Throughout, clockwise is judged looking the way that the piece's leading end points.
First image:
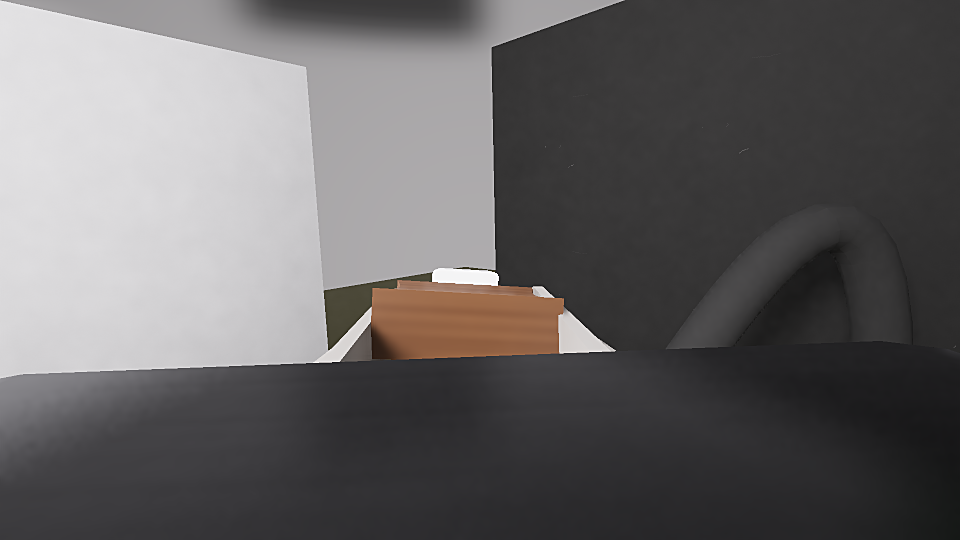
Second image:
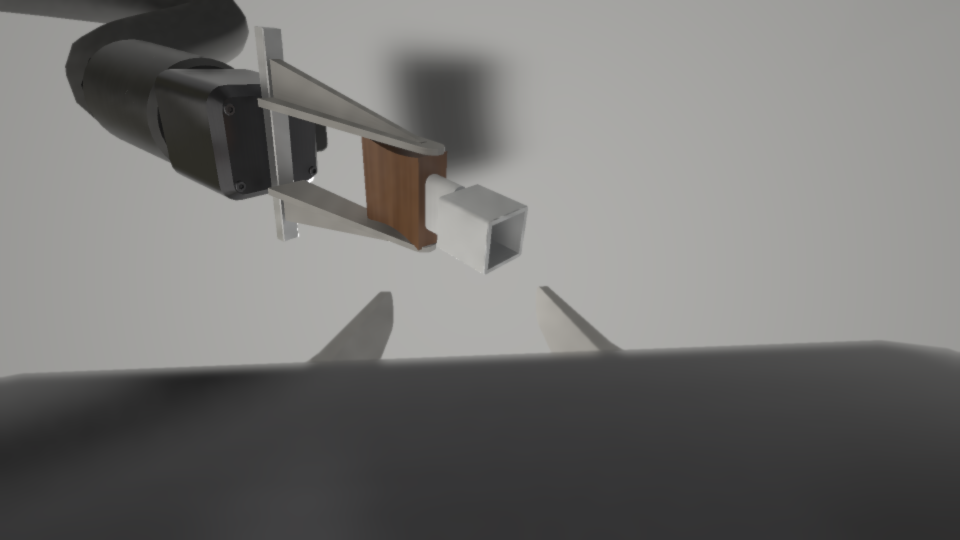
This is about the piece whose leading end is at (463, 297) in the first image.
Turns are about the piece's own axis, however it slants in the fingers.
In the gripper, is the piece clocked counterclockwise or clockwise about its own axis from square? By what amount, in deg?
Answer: clockwise, 5°
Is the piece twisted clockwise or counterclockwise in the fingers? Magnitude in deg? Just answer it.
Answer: clockwise, 5°
